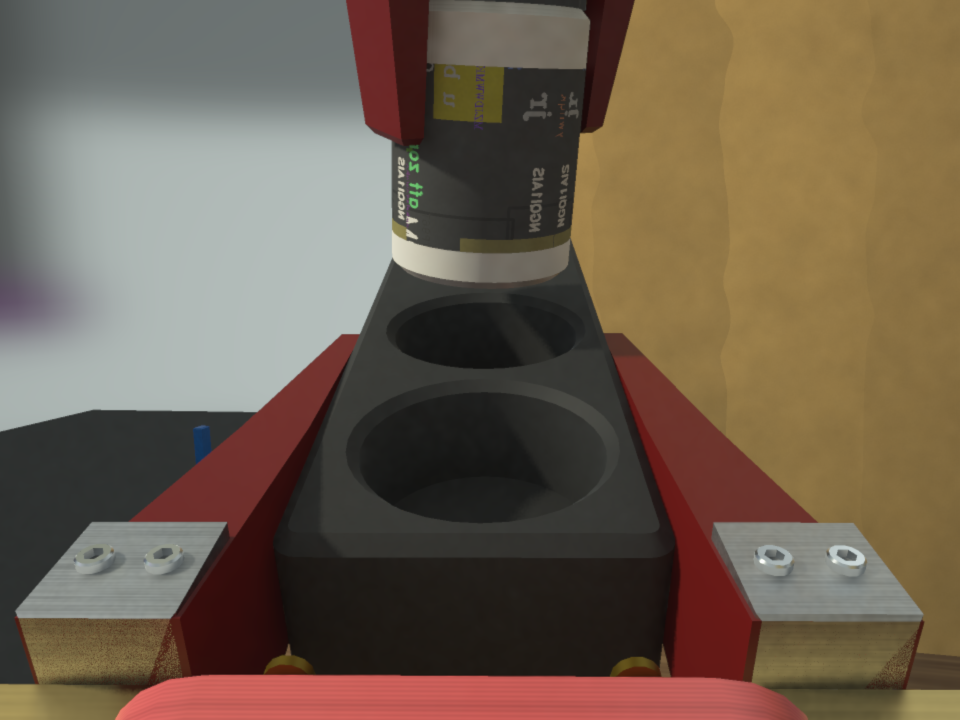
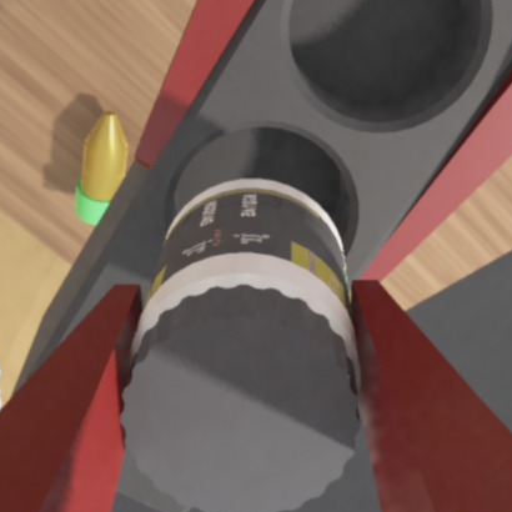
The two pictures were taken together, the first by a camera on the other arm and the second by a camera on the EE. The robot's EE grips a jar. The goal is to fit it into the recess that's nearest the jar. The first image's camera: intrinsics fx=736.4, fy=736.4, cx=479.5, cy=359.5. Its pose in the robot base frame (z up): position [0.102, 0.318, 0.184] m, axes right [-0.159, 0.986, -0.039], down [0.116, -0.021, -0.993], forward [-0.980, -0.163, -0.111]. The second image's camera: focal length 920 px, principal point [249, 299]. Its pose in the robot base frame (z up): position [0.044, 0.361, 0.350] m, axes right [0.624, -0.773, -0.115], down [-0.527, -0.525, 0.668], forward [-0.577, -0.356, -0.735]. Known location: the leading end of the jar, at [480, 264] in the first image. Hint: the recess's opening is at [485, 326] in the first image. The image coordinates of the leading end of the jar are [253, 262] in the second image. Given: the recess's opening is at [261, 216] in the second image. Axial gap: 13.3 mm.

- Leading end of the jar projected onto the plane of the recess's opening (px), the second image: [251, 241]
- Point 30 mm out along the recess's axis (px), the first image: [484, 201]
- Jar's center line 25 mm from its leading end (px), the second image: [249, 309]
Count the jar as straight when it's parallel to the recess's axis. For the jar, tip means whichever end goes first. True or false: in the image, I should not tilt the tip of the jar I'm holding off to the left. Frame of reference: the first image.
True
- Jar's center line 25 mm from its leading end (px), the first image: [484, 157]
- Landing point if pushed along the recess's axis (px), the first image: [480, 315]
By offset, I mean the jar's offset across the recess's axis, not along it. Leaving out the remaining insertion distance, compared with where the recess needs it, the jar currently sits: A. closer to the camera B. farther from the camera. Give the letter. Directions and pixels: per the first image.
B
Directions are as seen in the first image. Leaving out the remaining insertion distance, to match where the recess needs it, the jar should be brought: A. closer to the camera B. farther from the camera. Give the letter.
A
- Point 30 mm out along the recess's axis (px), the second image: [266, 265]
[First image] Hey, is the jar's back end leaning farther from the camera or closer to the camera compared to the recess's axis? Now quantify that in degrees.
2° farther
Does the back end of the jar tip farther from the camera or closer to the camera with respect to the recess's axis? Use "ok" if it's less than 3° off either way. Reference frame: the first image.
ok
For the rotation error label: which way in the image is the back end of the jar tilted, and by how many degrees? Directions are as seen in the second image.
Left, 3°
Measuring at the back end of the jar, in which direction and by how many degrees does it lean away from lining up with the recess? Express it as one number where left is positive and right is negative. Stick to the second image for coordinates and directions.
+3°
